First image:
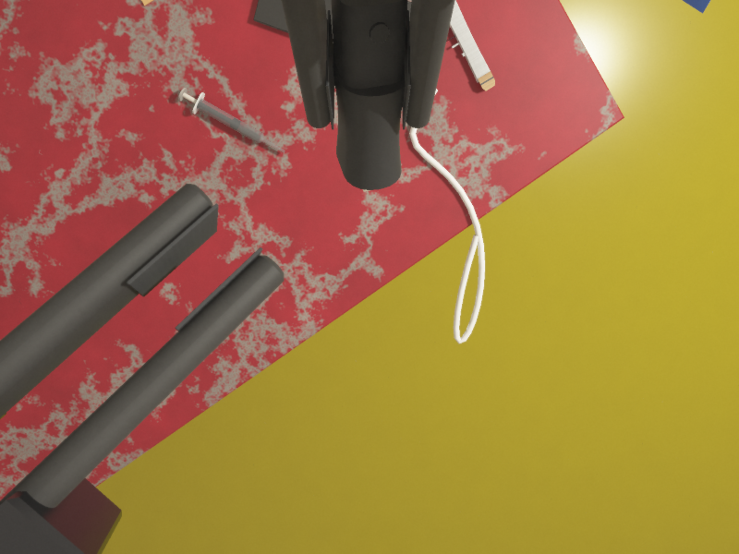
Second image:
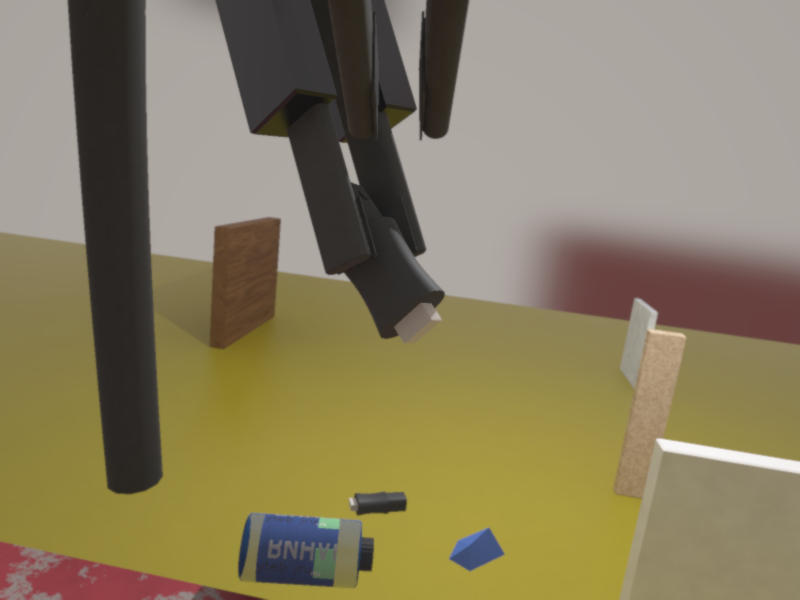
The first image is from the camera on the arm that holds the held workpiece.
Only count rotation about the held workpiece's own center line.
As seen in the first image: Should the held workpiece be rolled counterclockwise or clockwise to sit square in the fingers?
clockwise
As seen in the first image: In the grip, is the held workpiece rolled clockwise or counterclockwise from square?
counterclockwise
